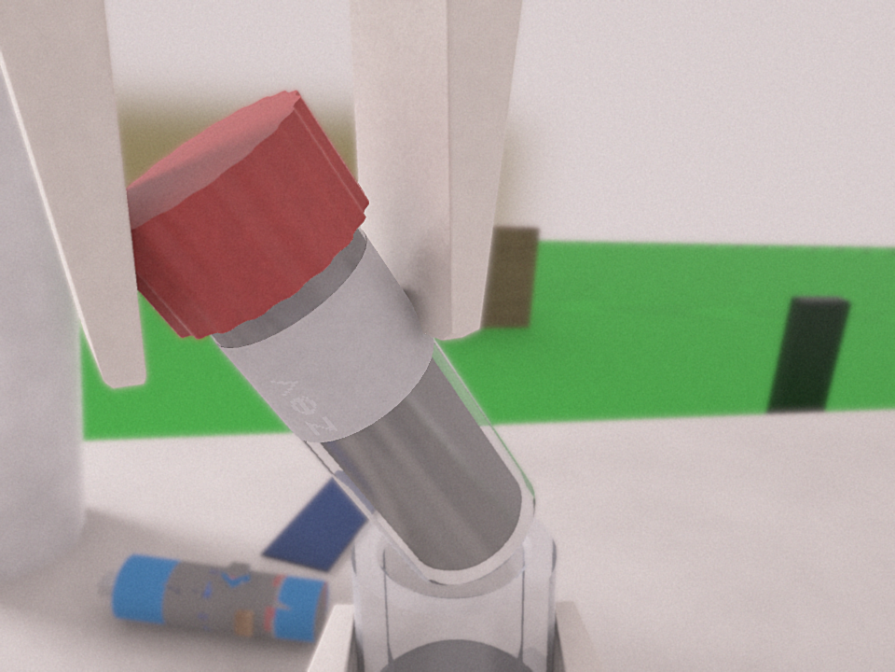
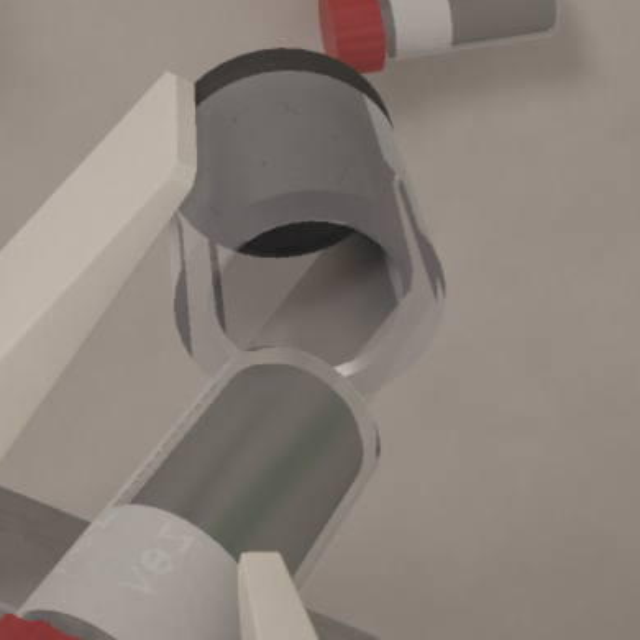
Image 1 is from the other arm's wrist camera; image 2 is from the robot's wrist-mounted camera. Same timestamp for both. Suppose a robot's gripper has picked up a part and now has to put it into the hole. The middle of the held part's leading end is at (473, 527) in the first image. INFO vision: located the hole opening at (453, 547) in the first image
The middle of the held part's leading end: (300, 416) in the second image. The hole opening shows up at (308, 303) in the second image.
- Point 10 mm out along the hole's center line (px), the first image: (452, 465)
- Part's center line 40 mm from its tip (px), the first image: (221, 195)
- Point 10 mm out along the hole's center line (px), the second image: (325, 385)
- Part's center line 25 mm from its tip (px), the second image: (143, 632)
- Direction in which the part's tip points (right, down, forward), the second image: [0.54, -0.38, 0.75]
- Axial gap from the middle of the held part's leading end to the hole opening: 6.4 mm
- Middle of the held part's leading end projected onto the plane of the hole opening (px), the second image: (291, 363)
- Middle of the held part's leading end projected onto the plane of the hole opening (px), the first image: (474, 582)
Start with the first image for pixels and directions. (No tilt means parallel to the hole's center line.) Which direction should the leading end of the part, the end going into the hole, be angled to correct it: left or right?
left
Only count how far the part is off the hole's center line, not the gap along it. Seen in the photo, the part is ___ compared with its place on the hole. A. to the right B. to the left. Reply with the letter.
A
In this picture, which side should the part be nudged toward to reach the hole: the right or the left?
It should be nudged toward the left.
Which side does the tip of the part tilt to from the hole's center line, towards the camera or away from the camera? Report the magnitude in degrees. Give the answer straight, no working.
Away, 16°
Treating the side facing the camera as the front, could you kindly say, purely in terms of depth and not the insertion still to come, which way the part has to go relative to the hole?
Toward the back
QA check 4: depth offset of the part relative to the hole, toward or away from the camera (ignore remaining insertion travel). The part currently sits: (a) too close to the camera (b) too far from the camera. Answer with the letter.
a
